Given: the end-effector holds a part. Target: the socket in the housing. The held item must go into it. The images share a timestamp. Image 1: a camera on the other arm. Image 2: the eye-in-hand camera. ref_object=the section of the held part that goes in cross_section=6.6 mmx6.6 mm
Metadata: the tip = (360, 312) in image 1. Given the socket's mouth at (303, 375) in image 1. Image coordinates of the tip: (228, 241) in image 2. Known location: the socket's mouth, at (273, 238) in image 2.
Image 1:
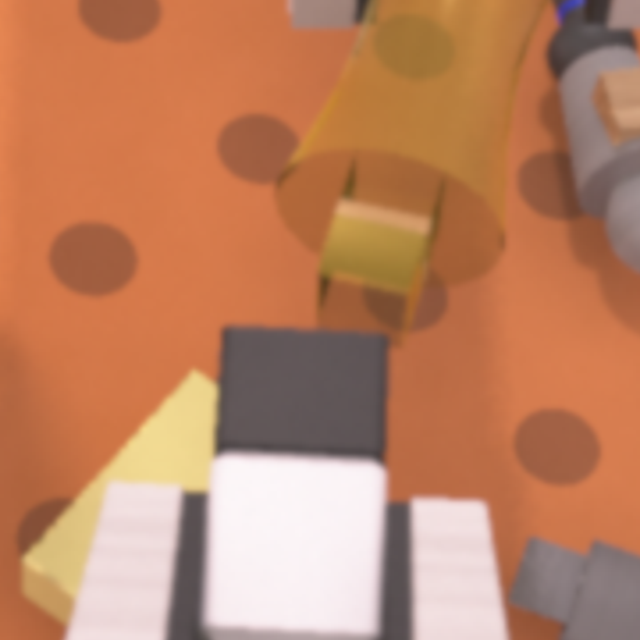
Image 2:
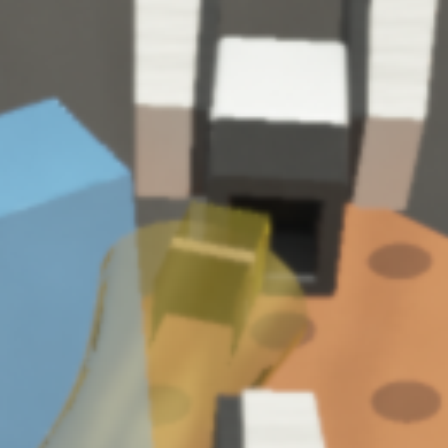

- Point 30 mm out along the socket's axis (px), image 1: (321, 42)
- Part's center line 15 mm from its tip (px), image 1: (410, 151)
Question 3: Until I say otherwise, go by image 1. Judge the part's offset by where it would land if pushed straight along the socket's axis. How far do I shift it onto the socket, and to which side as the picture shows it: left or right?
4 mm to the left
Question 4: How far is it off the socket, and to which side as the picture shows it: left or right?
4 mm to the right
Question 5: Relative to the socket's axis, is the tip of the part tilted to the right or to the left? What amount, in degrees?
12 degrees left
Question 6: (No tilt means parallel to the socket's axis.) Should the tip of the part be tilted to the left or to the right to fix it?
The tip should be tilted to the right.
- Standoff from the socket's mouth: 4 mm
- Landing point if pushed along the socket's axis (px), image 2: (229, 213)
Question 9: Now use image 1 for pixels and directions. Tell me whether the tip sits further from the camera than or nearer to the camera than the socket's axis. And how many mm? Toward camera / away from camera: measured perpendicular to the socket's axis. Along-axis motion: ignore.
2 mm nearer
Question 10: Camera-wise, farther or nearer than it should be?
Nearer
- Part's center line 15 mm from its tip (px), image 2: (180, 350)
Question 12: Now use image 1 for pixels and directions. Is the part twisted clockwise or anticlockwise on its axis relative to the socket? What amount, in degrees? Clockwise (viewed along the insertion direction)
1 degree clockwise
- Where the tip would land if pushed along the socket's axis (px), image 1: (358, 361)
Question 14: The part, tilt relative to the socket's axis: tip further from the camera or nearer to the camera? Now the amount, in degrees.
2 degrees nearer
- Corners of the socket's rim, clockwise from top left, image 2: (231, 197), (321, 202), (313, 278), (226, 273)
